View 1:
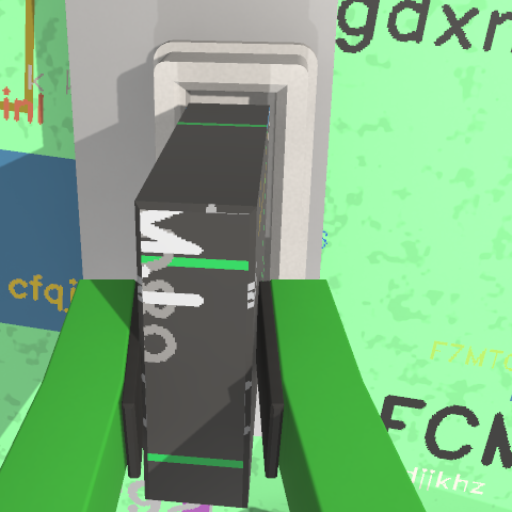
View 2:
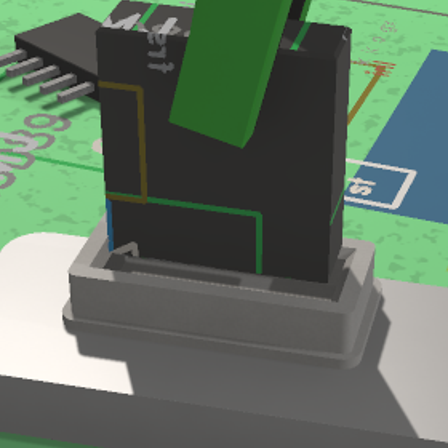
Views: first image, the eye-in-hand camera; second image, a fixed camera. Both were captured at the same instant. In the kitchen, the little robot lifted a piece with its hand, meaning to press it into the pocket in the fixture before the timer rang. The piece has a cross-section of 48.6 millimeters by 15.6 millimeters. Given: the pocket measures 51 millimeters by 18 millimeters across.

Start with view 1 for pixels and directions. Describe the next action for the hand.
It's lined up and straight, so push it straight in.
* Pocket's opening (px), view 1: (228, 214)
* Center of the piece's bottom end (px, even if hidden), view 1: (227, 219)
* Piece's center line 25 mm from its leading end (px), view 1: (215, 275)
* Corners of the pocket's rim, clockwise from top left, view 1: (184, 92), (276, 94), (267, 325), (185, 319)
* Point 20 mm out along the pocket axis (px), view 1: (218, 257)
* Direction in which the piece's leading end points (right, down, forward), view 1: [0.12, -0.36, 0.93]
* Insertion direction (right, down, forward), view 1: [0.12, -0.36, 0.93]
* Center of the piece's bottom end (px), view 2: (226, 252)
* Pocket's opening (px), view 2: (225, 257)
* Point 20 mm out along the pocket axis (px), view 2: (224, 178)
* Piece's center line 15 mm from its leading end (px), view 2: (226, 192)
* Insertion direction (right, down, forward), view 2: [-0.05, 0.82, 0.56]
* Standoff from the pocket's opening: 1.5 mm
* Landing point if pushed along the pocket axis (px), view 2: (226, 257)
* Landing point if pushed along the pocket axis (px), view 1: (228, 216)
